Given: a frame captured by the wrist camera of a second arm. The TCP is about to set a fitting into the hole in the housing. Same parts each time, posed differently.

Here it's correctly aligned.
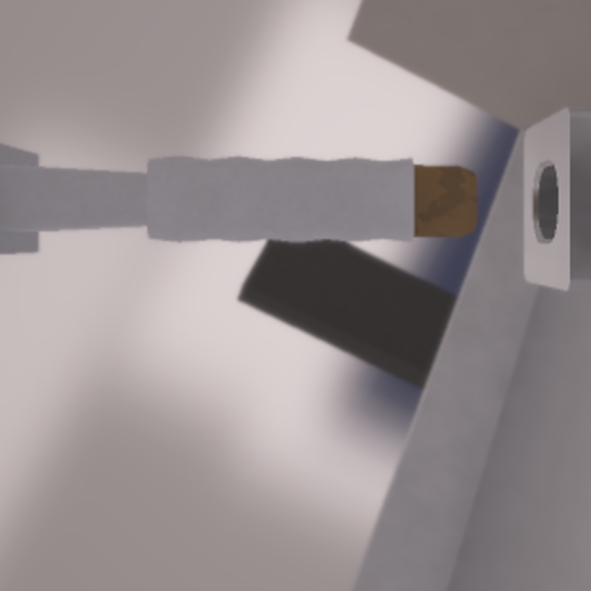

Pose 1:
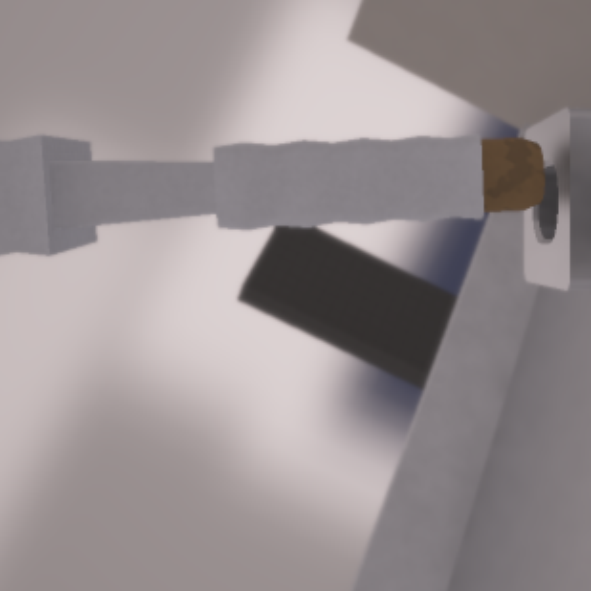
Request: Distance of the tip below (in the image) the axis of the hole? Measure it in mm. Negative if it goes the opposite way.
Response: -3.0
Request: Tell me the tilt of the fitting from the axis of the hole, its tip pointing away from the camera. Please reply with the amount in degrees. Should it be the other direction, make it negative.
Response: +1
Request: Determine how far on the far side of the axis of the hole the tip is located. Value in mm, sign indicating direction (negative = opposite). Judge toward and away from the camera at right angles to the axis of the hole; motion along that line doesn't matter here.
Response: -1.4
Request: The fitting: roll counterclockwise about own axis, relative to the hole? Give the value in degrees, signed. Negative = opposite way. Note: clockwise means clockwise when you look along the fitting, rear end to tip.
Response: -4
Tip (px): [534, 173]
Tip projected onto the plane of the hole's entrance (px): [548, 173]

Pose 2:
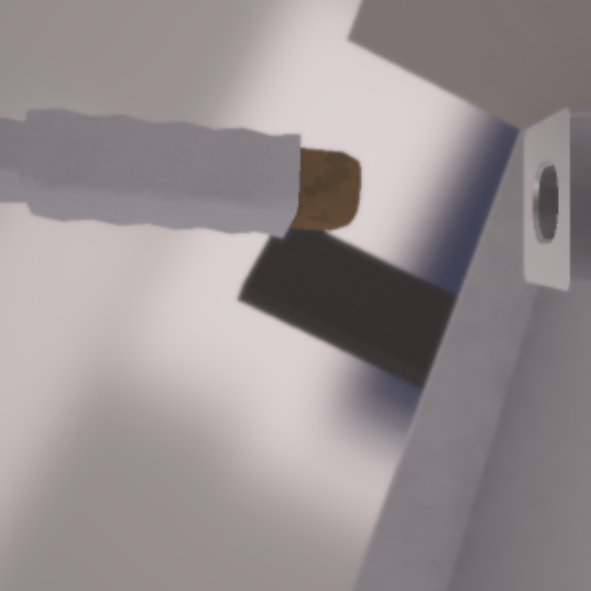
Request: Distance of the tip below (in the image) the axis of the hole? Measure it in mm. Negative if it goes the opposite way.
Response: -0.8
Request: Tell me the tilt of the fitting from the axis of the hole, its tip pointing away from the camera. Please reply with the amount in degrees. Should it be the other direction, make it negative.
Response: +9
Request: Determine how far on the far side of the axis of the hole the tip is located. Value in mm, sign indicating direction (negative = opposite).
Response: +3.1
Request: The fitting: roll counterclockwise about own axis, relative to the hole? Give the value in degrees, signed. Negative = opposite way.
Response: +14
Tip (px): [352, 193]
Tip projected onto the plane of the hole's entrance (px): [538, 194]

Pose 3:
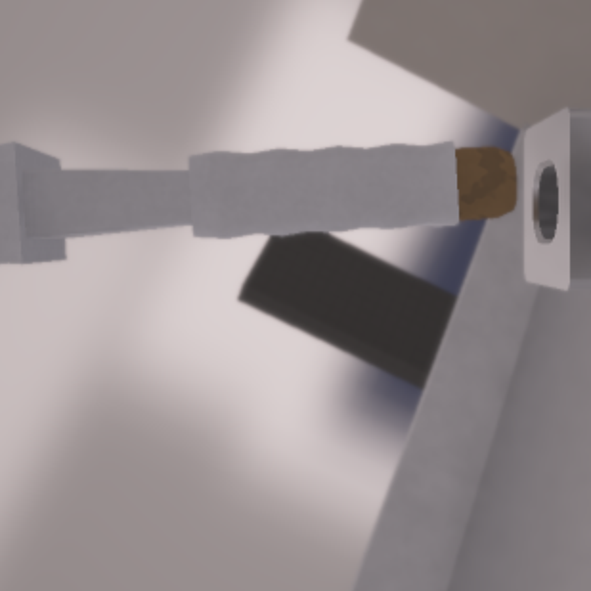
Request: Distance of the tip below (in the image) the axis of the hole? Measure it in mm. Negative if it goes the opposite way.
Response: -2.0
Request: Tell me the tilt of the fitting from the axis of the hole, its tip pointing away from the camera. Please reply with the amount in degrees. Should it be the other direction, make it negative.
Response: +4
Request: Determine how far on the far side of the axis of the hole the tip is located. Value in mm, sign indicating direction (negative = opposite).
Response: +0.2
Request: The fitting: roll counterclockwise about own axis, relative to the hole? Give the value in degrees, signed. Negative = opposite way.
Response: 0
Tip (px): [506, 182]
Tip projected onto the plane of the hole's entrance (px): [544, 182]

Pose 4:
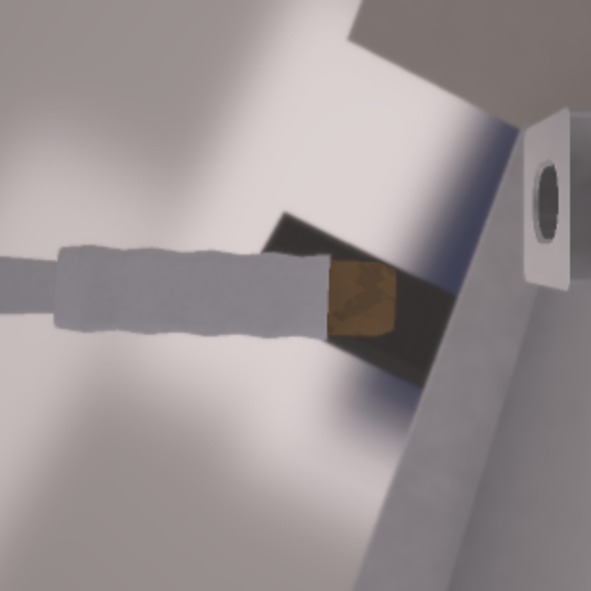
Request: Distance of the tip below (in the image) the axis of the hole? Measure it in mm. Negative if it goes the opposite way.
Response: +9.9
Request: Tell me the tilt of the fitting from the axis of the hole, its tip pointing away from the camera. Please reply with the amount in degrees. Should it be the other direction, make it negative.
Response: 0
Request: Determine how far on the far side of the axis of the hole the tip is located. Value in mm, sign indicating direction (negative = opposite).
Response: -0.5
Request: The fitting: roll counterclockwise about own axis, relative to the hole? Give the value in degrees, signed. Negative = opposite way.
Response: +3
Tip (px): [392, 299]
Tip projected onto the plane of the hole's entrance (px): [546, 298]

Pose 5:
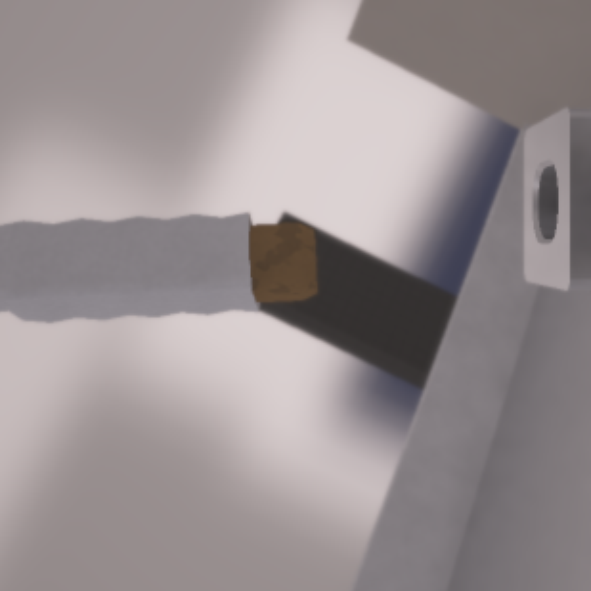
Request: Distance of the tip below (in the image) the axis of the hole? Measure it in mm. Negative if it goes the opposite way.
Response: +6.2
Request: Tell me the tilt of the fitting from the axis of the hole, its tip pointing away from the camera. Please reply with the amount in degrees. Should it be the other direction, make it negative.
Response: 0
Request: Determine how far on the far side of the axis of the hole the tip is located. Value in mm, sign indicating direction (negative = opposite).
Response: +5.5
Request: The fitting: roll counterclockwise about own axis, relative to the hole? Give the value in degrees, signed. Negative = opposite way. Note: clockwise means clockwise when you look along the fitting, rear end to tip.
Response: +18
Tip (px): [315, 261]
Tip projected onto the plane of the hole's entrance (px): [532, 260]

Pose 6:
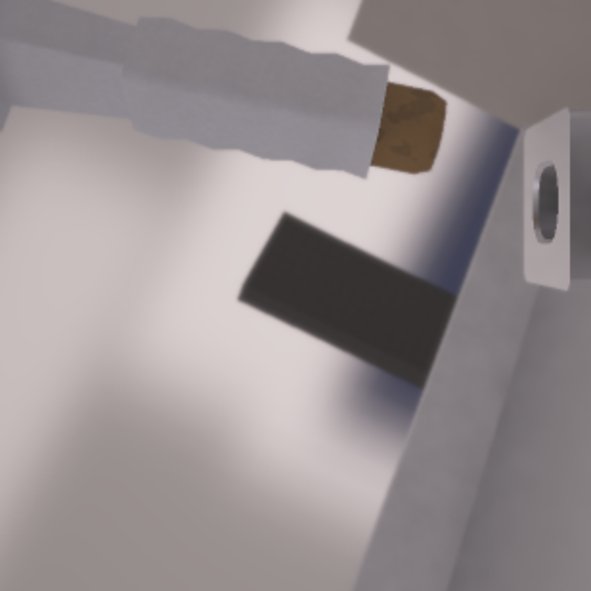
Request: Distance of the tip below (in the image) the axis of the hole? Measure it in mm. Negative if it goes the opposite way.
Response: -6.8
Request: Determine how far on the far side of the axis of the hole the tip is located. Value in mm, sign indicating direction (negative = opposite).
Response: +3.1
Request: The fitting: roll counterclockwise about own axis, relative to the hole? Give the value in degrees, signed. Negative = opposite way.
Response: +23
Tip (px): [438, 136]
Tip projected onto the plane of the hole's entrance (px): [539, 137]

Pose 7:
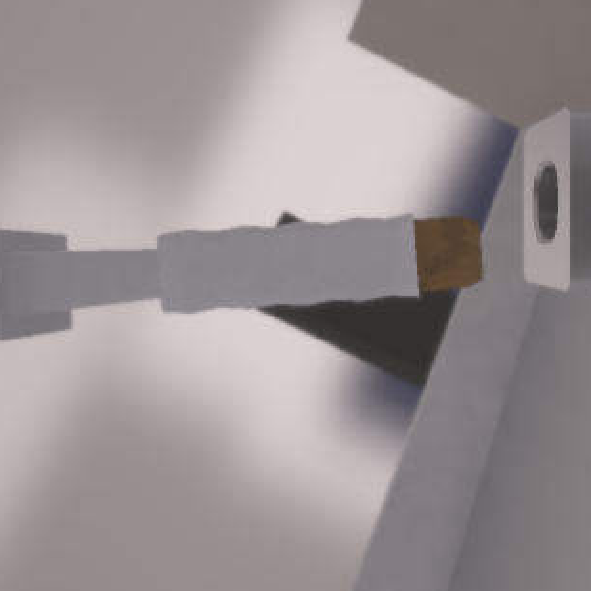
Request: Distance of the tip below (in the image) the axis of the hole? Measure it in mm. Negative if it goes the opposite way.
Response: +5.0
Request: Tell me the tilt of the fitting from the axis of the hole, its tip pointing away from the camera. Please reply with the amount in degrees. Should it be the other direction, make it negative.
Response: -5
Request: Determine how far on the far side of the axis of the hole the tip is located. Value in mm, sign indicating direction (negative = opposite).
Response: -0.1
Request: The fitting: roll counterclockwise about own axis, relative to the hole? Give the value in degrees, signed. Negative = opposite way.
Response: +2
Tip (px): [478, 251]
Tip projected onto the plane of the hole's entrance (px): [544, 251]
